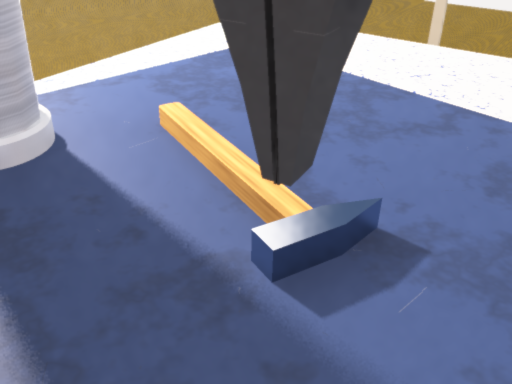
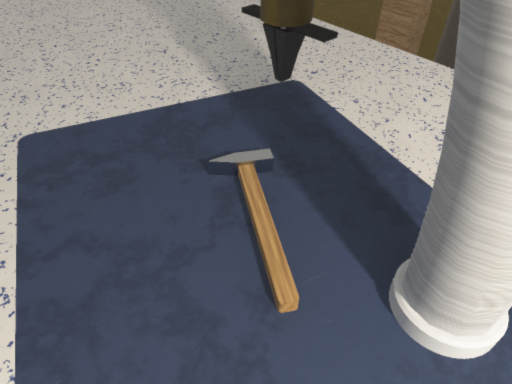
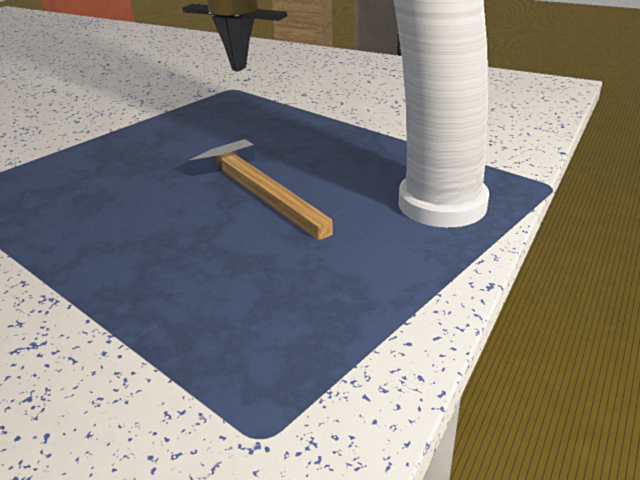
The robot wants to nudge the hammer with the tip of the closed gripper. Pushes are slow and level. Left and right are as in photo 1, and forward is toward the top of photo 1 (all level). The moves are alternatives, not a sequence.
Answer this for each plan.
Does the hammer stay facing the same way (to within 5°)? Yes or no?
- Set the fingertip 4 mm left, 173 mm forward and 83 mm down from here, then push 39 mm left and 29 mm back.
No
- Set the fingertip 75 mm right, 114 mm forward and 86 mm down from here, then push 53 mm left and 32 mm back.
No
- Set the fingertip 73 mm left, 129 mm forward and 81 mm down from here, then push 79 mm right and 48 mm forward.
No
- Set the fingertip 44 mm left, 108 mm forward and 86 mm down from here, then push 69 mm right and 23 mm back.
No
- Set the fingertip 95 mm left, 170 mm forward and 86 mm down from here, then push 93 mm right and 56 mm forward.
No
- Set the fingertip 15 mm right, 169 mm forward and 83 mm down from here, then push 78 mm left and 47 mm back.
No
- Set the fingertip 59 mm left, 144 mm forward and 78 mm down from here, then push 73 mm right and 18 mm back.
No
